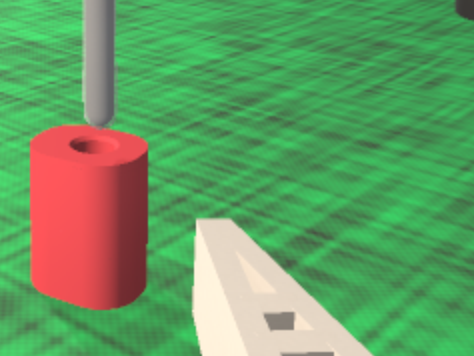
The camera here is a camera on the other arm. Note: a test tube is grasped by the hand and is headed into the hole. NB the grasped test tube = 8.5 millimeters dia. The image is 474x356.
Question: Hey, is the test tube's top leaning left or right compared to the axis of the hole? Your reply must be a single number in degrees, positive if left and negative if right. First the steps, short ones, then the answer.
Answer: Leading end at [100, 128]
30 mm back along its center line: [99, 12]
If it were straight, that would be at [100, 15]
The difference has a component of 0.9 px left
At about 3.94 px/mm, that's 0.9 / 3.94 = 0.2 mm
Its top leans asin(0.2 / 30) = 0° that way
Answer: 0

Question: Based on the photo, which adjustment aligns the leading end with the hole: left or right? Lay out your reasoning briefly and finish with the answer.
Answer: Leading end at [100, 128], hole at [94, 144]
Gap along the axis ≈ 4.9 mm
Pushed straight in, it lands at [100, 146]
Its miss has a component of 6.1 px right
Scale that way ≈ 3.86 px/mm
Offset = 6.1 / 3.86 = 1.6 mm
Answer: left

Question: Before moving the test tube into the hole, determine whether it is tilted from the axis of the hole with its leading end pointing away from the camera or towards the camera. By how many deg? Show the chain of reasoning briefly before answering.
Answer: If it were straight, the test tube would be seen about 70° from end-on
It's seen about 77° from end-on
Its top leans 77 - 70 = 7° away from the camera, so its leading end points towards the camera
Answer: 7 degrees towards
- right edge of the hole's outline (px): [115, 144]
